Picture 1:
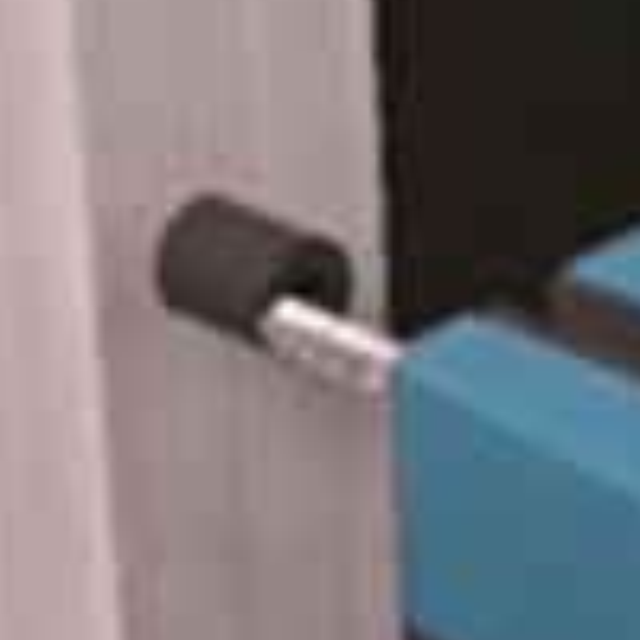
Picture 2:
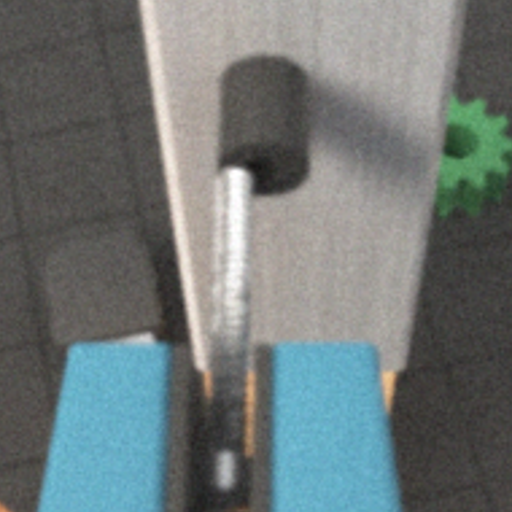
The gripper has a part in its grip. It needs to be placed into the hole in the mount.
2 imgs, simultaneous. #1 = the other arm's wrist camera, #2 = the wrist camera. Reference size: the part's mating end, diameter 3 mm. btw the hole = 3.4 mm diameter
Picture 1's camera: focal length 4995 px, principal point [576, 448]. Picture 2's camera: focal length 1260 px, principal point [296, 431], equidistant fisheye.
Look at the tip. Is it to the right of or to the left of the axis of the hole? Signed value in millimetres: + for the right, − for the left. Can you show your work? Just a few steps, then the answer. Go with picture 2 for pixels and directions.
Tip at [234, 177], hole at [263, 170]
Gap along the axis ≈ 0.2 mm
Pushed straight in, it lands at [234, 175]
Its miss has a component of 28.7 px to the left
Scale that way ≈ 12.58 px/mm
Offset = 28.7 / 12.58 = 2.3 mm
Answer: -2.3

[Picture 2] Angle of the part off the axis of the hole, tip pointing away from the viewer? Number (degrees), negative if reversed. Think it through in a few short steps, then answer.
If it were straight, the part would be seen about 55° from end-on
It's seen about 55° from end-on
Its rear end leans 55 - 55 = 0°
Answer: 0
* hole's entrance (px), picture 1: [307, 298]
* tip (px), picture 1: [281, 324]
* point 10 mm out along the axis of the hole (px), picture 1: [433, 349]
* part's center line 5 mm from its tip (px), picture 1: [343, 349]
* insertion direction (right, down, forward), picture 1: [-0.73, -0.30, 0.61]
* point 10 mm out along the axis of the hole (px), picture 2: [261, 279]
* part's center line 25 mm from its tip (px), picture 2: [226, 470]
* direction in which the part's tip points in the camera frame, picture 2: [0.00, -0.92, 0.40]
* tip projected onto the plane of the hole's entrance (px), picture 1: [279, 323]
